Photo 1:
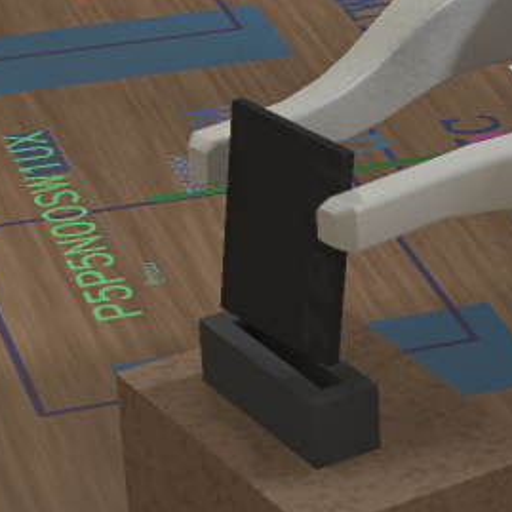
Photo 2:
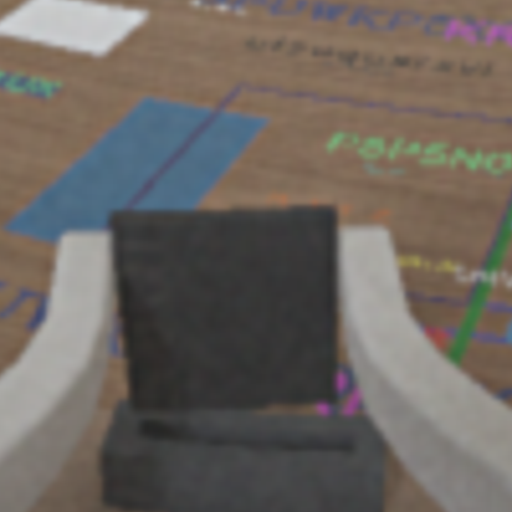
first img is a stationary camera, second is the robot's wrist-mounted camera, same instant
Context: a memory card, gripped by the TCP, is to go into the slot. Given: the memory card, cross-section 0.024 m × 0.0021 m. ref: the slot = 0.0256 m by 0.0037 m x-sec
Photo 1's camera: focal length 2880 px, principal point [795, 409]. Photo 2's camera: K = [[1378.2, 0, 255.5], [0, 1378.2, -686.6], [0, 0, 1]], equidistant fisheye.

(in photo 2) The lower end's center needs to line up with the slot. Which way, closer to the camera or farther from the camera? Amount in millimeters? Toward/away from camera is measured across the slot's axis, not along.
closer, 2 mm

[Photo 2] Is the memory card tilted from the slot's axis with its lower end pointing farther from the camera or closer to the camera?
farther

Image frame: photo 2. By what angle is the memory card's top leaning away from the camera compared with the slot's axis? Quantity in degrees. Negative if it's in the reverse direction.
-7

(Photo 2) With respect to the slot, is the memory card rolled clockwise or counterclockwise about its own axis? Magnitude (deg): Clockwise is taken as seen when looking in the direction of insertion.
counterclockwise, 9°

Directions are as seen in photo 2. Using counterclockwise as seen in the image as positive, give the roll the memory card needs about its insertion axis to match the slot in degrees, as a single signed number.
-9

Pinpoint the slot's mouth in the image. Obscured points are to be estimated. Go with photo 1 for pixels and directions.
[286, 351]

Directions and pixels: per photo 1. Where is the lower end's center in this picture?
[278, 336]

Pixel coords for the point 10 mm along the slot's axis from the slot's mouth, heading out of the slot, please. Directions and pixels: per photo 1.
[282, 289]

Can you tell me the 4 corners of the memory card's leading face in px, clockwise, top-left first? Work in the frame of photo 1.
[220, 308], [231, 305], [338, 364], [327, 368]

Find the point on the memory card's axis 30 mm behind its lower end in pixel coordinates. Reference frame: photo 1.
[291, 138]

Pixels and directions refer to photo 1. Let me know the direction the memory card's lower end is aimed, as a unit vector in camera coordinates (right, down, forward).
[-0.13, 0.90, 0.41]

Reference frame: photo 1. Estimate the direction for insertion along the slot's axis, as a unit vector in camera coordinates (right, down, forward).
[-0.03, 0.87, 0.49]

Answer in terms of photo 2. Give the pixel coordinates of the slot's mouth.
[245, 437]

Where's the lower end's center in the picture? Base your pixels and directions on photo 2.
[234, 404]

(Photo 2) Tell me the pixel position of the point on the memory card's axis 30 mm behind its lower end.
[223, 227]

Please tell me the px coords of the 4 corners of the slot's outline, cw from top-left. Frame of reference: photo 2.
[140, 419], [357, 433], [355, 452], [134, 437]

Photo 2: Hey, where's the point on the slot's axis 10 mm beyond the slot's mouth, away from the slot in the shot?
[244, 377]

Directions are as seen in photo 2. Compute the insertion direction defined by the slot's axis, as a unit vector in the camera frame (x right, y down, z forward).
[0.01, 1.00, -0.08]

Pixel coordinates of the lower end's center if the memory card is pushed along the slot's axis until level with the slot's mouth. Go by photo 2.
[234, 426]

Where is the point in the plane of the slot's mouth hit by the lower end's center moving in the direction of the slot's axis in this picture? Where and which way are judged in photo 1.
[279, 359]
